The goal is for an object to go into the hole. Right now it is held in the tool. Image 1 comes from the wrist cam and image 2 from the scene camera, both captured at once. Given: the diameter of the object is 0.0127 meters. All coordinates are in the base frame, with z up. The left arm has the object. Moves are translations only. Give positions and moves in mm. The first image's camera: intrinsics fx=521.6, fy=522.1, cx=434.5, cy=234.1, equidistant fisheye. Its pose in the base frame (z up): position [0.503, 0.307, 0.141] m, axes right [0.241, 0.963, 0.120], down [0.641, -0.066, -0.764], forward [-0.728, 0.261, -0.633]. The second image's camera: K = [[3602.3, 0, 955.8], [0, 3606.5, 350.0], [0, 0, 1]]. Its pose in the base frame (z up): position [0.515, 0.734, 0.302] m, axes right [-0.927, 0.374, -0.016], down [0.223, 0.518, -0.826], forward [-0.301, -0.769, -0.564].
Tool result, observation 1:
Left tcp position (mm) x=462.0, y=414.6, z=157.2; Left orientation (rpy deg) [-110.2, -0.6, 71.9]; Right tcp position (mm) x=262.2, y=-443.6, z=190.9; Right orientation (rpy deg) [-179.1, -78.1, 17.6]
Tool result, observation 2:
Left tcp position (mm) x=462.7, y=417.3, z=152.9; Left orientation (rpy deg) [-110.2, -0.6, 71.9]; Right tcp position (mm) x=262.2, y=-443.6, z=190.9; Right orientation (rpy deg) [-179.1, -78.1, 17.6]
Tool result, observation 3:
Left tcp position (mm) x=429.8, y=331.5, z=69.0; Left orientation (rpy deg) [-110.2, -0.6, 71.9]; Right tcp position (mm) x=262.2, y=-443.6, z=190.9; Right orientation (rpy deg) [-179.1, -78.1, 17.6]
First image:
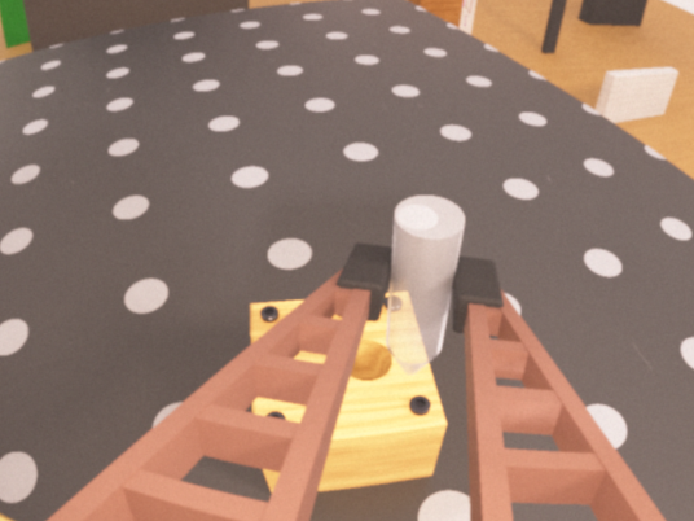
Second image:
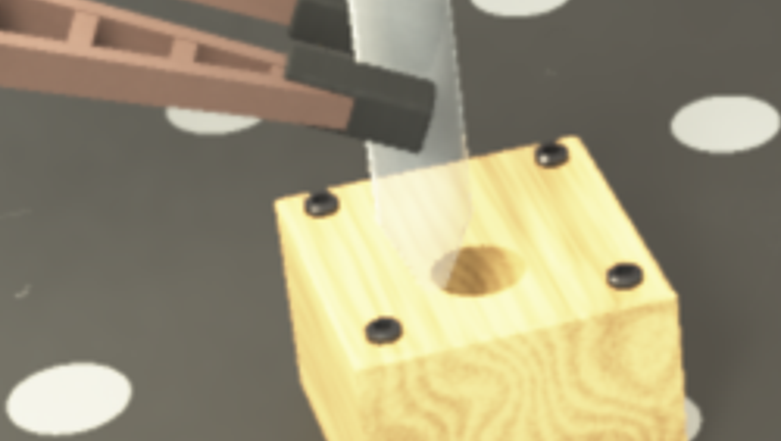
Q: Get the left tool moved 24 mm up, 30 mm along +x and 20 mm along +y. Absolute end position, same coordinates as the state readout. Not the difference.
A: x=459.8, y=351.5, z=93.0

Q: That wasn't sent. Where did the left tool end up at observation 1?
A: x=462.0, y=414.6, z=157.2

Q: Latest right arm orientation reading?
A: [-179.1, -78.1, 17.6]

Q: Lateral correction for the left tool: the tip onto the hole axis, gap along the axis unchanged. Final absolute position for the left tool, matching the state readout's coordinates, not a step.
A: x=421.5, y=322.2, z=69.0
